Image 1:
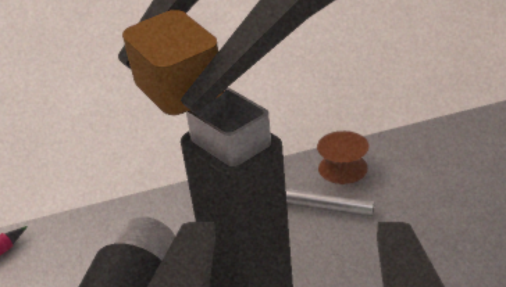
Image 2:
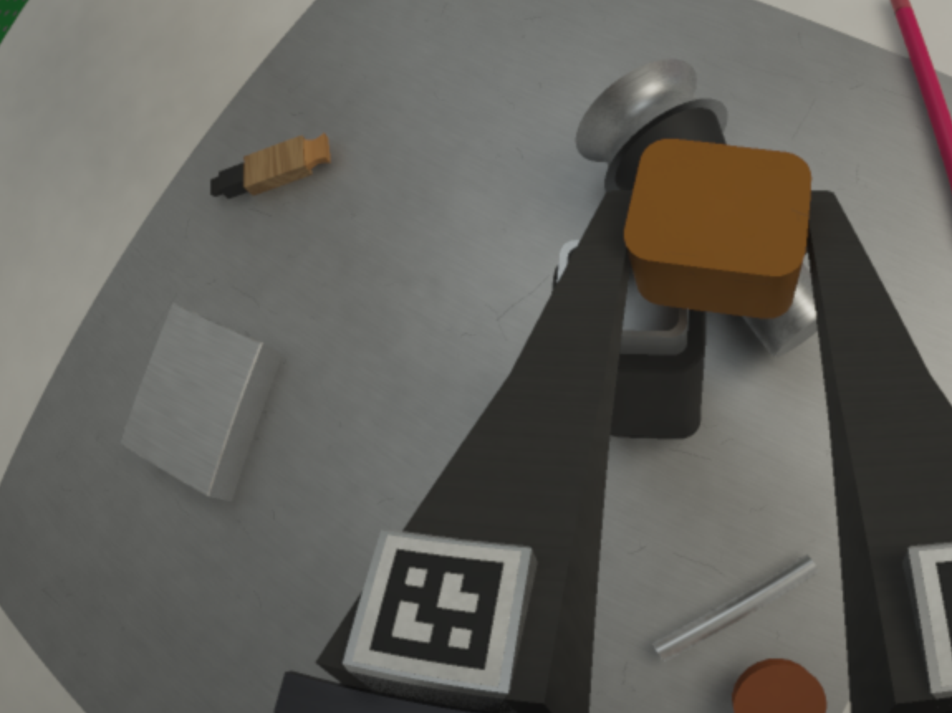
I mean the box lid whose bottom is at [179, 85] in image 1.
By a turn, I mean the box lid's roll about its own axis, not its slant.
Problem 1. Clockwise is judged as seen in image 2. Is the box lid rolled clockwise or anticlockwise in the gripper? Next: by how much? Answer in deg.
clockwise, 8°
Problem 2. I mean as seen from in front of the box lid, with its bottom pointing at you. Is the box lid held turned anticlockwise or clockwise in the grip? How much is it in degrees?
anticlockwise, 8°
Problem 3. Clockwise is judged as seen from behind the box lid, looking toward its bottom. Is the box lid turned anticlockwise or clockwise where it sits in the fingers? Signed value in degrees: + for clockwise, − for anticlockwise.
8
